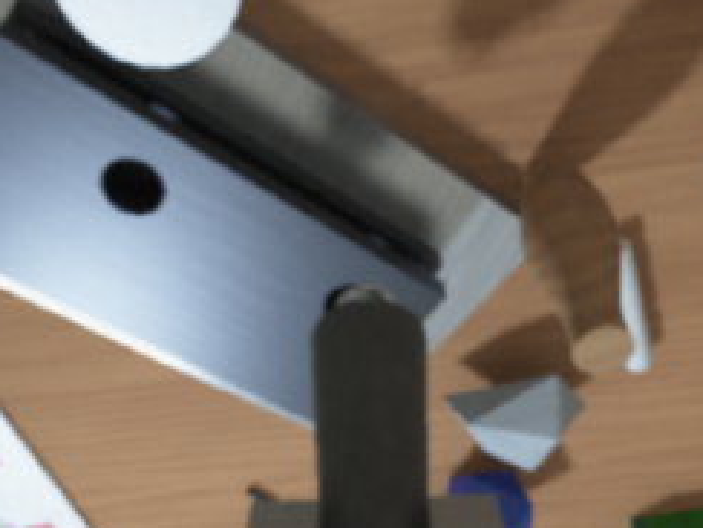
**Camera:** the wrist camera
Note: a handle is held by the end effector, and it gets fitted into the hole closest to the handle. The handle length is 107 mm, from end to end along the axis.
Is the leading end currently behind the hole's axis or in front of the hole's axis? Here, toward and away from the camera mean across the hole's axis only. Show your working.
Leading end at (367, 308), hole at (351, 307)
Gap along the axis ≈ 20.8 mm
Pushed straight in, it lands at (366, 259)
Its miss has a component of 48.0 px toward the viewer
Scale that way ≈ 2.95 px/mm
Offset = 48.0 / 2.95 = 16.3 mm
Answer: In front
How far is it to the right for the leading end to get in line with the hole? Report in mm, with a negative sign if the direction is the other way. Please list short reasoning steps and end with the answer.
Leading end at (367, 308), hole at (351, 307)
Gap along the axis ≈ 20.8 mm
Pushed straight in, it lands at (366, 259)
Its miss has a component of 15.5 px to the right
Scale that way ≈ 3.64 px/mm
Offset = 15.5 / 3.64 = 4.3 mm
Answer: -4.3
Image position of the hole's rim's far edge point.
(352, 329)
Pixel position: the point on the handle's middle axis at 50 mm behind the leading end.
(372, 456)
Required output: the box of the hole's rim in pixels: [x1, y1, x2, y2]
[322, 283, 380, 329]
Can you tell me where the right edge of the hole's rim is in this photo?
(380, 306)
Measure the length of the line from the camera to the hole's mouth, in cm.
25.0 cm
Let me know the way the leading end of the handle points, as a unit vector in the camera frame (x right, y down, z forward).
[-0.02, -0.72, 0.69]
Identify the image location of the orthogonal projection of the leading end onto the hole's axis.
(352, 356)
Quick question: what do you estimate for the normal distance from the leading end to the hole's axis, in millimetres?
16.8 mm
